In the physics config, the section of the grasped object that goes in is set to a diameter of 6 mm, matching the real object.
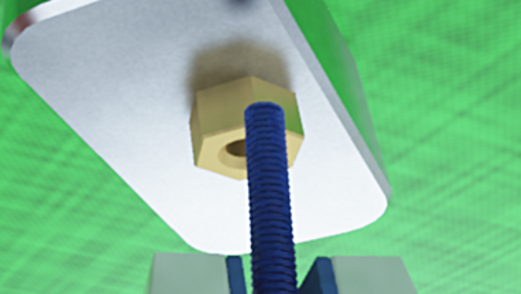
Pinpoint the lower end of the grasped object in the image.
[264, 111]
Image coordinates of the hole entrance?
[248, 154]
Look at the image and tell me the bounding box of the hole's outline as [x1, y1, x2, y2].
[226, 142, 270, 165]
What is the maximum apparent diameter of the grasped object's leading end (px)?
40 px
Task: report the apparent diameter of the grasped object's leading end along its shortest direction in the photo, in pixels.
22 px
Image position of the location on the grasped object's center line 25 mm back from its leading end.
[273, 273]
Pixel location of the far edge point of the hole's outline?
[250, 164]
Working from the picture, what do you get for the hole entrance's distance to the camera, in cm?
15.2 cm
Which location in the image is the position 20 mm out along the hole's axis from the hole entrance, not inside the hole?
[268, 273]
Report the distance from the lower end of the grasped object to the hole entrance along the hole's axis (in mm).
2 mm
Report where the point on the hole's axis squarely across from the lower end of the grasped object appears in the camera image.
[250, 164]
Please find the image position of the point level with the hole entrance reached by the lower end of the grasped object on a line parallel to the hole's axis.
[261, 100]
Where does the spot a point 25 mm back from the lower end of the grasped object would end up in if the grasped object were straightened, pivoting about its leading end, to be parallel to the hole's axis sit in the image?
[295, 276]
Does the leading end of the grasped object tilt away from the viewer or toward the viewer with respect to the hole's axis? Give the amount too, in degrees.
away, 3°
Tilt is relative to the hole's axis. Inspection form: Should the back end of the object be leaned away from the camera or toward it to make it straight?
The back end should be leaned 3° away from the camera.
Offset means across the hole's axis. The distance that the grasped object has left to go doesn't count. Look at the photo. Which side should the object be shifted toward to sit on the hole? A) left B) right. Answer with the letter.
A
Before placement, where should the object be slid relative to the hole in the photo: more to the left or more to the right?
It should be slid more to the left.
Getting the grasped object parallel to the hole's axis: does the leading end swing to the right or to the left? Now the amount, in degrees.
left, 6°
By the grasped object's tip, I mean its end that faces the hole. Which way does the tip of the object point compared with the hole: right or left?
Right
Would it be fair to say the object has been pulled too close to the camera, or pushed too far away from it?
pulled
